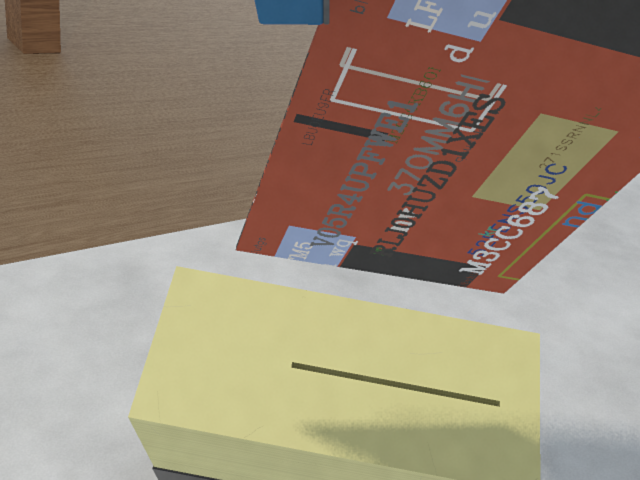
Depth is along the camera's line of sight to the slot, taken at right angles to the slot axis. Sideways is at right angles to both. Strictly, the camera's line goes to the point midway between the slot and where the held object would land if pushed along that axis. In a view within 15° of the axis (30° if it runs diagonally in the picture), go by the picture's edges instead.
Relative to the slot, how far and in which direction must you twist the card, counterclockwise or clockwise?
Twist it 9° clockwise.
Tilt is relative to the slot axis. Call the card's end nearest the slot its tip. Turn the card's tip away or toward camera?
away
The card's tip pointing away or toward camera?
toward
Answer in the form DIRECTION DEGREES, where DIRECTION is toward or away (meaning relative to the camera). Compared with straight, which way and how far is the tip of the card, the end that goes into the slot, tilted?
toward 5
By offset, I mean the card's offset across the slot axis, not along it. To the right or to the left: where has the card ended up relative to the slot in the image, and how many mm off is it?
To the left, 13 mm
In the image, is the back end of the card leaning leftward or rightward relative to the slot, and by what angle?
Rightward, 11°
